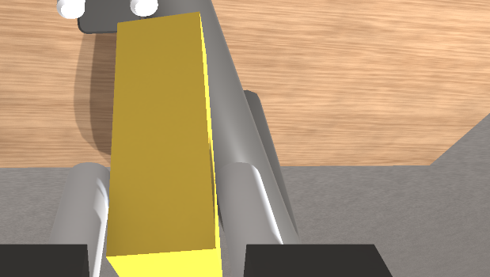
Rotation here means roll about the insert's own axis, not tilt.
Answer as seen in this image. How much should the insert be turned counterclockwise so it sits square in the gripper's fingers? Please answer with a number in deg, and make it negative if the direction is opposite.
-10
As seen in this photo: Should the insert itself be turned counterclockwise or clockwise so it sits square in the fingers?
clockwise
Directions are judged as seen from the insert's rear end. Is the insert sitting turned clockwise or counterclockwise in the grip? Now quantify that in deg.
counterclockwise, 10°
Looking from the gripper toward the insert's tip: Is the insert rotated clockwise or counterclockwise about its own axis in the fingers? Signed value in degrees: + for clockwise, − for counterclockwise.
-10
